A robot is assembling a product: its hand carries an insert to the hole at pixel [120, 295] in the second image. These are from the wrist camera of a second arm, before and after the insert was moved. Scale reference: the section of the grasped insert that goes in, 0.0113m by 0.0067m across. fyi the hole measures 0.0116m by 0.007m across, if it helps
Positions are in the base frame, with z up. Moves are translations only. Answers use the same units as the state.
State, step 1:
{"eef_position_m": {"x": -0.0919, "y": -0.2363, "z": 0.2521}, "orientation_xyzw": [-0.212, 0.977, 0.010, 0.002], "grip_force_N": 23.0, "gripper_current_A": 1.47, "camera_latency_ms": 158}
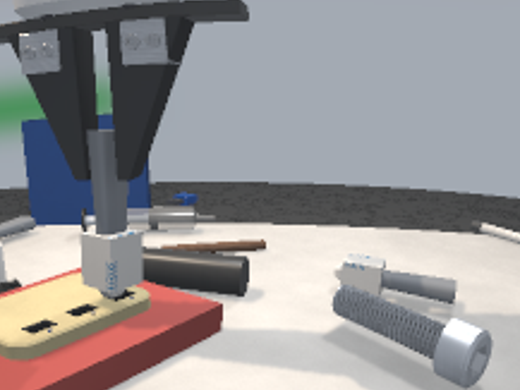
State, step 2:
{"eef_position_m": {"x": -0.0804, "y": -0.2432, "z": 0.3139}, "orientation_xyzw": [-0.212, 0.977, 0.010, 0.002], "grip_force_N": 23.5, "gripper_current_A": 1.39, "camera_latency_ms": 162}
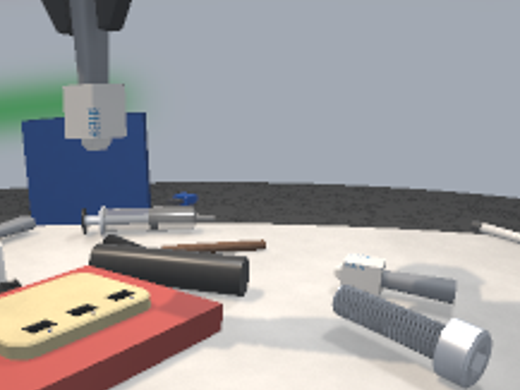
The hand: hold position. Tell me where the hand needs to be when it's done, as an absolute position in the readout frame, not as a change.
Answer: {"x": -0.0804, "y": -0.2432, "z": 0.3139}
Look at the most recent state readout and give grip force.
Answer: 23.5 N
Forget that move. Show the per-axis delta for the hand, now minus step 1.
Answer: {"x": 0.0115, "y": -0.0069, "z": 0.0618}
